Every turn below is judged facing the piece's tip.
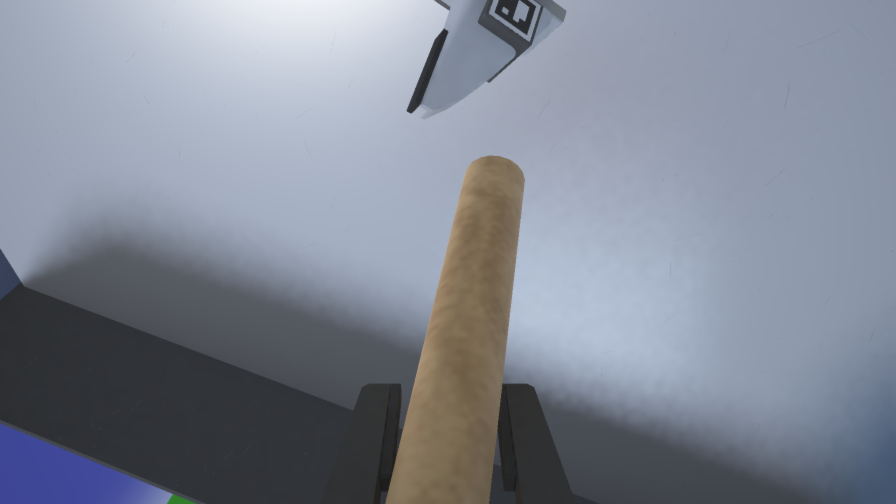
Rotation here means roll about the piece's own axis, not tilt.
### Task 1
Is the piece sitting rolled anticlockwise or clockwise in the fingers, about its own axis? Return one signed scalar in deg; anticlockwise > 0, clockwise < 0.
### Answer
7.8
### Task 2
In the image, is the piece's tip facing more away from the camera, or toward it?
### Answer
Away
